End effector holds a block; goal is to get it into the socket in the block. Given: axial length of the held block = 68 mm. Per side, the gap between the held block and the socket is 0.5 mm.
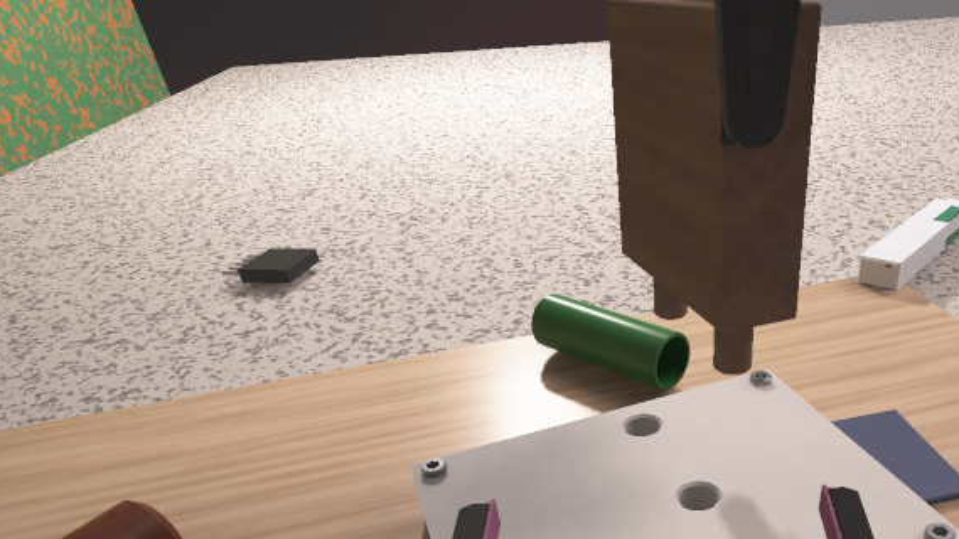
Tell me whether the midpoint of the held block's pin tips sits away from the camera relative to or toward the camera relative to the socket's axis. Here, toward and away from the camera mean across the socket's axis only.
Away
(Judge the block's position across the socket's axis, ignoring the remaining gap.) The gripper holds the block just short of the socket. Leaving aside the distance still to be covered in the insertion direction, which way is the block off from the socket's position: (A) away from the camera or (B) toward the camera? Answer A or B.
A
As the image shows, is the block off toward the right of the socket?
Yes
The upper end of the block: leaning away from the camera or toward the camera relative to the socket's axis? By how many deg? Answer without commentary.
Away, 3°
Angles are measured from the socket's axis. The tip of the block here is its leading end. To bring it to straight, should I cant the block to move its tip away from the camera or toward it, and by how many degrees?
Tip away from the camera, 3°
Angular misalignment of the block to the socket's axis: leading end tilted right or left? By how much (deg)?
Left, 1°
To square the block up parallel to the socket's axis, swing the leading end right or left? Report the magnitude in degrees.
Right, 1°
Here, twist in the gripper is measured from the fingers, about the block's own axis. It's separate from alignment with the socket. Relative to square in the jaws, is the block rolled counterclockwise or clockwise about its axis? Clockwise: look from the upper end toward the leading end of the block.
Counterclockwise
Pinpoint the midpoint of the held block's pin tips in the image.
(699, 339)
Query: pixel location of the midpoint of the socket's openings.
(668, 457)
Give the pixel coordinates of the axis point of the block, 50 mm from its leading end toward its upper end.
(699, 107)
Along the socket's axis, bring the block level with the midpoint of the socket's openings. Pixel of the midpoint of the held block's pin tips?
(701, 432)
